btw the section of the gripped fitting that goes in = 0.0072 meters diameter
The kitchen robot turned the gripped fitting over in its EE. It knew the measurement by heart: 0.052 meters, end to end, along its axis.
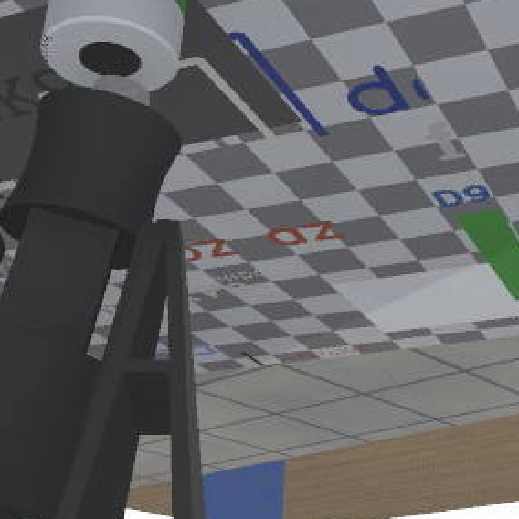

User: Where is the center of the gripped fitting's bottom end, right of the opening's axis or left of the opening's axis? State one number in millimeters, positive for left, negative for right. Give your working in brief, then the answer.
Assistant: Tip at (122, 90), opening at (110, 59)
Gap along the axis ≈ 2.3 mm
Pushed straight in, it lands at (124, 75)
Its miss has a component of 16.8 px right
Scale that way ≈ 8.25 px/mm
Offset = 16.8 / 8.25 = 2.0 mm
Answer: -2.0
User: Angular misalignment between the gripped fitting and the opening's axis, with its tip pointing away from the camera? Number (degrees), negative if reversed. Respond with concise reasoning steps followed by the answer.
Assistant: If it were straight, the gripped fitting would be seen about 58° from end-on
It's seen about 61° from end-on
Its tail end leans 61 - 58 = 3° away from the camera, so its tip points towards the camera
Answer: -3
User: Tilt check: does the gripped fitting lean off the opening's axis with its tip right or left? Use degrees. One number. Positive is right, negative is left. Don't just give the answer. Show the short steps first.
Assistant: Tip at (122, 90)
30 mm back along its center line: (50, 313)
If it were straight, that would be at (91, 316)
The difference has a component of 41.0 px left
At about 9.22 px/mm, that's 41.0 / 9.22 = 4.4 mm
Its tail end leans asin(4.4 / 30) = 8° that way, so its tip points right
Answer: 8
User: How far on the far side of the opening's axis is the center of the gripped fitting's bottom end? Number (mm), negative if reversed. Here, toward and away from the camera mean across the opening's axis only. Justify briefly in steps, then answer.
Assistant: Tip at (122, 90), opening at (110, 59)
Gap along the axis ≈ 2.3 mm
Pushed straight in, it lands at (124, 75)
Its miss has a component of 12.4 px away from the camera
Scale that way ≈ 4.37 px/mm
Offset = 12.4 / 4.37 = 2.8 mm
Answer: 2.8
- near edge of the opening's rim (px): (112, 42)
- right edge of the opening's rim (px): (141, 65)
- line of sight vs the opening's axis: 57 degrees
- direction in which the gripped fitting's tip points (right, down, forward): [0.17, -0.88, 0.44]
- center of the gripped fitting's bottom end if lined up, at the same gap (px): (107, 75)
